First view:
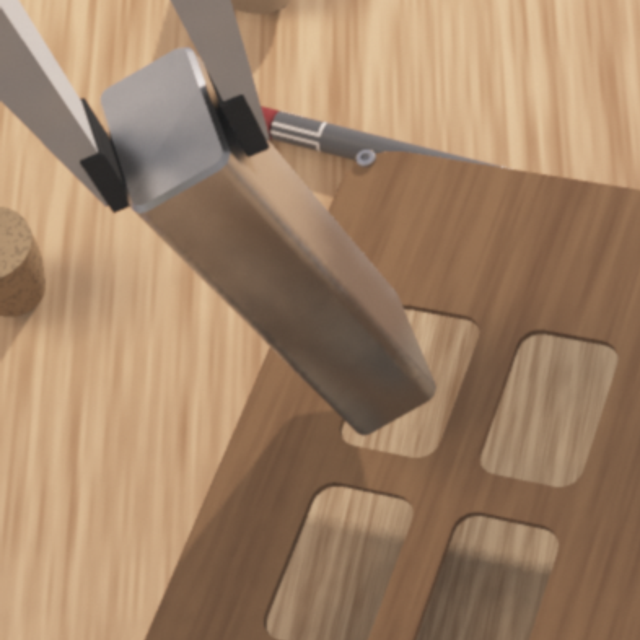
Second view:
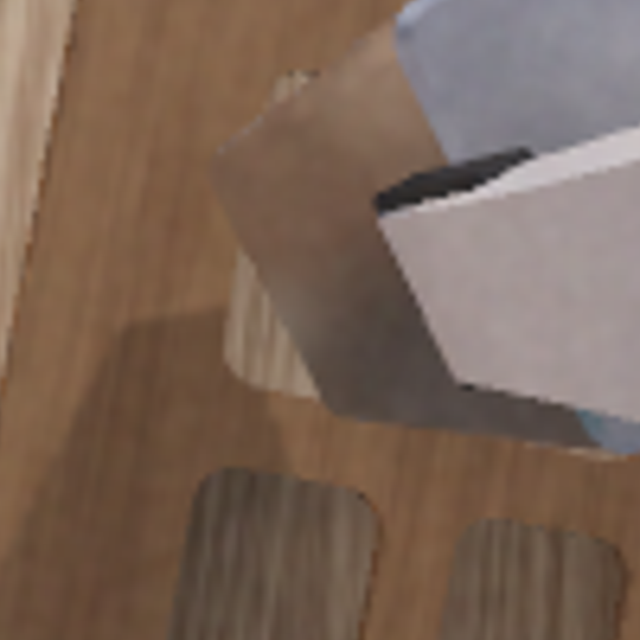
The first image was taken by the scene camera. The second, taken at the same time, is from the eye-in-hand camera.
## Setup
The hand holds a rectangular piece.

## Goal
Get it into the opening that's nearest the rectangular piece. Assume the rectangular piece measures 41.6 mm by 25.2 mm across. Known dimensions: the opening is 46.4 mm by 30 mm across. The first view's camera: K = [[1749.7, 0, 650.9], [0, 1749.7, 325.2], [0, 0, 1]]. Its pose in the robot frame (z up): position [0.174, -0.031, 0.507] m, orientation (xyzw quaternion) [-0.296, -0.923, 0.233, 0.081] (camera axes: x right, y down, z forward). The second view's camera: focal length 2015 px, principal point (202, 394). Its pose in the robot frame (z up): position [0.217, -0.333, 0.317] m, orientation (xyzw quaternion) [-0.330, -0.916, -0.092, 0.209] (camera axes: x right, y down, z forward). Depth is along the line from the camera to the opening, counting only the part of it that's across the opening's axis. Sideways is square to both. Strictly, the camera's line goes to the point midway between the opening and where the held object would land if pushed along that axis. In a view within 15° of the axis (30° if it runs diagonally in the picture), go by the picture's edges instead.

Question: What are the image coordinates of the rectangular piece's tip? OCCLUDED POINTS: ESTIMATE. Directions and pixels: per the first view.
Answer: (378, 363)
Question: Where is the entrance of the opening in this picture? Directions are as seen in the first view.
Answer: (410, 379)
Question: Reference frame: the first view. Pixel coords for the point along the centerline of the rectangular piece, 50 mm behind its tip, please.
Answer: (292, 269)
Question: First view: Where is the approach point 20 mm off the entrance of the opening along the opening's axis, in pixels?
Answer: (393, 344)
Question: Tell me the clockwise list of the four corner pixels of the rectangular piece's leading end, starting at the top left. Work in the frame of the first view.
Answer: (323, 331), (393, 292), (436, 395), (363, 437)
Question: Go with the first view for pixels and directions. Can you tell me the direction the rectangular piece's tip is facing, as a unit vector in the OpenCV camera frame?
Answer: [0.31, 0.49, 0.82]
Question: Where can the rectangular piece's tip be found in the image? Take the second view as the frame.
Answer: (346, 252)
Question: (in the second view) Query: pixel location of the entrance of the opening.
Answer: (340, 240)
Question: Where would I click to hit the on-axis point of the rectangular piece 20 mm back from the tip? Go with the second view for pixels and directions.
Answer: (378, 244)
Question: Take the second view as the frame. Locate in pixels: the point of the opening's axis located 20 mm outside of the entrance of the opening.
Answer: (397, 230)
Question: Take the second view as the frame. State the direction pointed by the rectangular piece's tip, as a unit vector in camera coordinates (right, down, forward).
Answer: [-0.13, -0.01, 0.99]
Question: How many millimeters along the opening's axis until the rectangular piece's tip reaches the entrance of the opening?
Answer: 14 mm
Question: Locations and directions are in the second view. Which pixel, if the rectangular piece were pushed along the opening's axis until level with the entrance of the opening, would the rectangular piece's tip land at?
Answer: (307, 259)
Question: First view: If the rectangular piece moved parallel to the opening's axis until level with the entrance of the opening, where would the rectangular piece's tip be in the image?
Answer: (391, 387)
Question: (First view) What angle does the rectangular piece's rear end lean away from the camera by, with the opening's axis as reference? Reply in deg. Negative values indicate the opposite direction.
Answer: 5.5
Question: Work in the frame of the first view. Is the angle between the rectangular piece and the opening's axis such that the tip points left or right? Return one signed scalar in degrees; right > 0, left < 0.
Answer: 9.8
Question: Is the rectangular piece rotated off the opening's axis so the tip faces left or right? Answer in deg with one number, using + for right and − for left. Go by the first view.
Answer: 9.8
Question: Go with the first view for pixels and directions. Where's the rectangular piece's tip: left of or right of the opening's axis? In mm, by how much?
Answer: left, 6 mm
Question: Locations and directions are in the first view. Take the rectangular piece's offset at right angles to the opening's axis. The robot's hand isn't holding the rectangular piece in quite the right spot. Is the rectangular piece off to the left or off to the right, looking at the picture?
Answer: It's off to the left.
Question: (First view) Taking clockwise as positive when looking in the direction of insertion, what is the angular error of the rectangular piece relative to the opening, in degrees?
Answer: -39.2°
